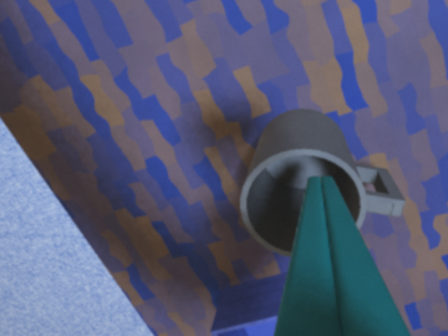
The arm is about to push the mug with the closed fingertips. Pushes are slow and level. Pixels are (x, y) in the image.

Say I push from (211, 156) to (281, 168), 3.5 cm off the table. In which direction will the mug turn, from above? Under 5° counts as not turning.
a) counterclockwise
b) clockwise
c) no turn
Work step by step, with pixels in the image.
In the image, it goes mostly right.
The center of mass is at (311, 171).
The push's line passes through the center of mass.
Pushing right, through the center of mass, slides it with almost no turn.
Answer: c
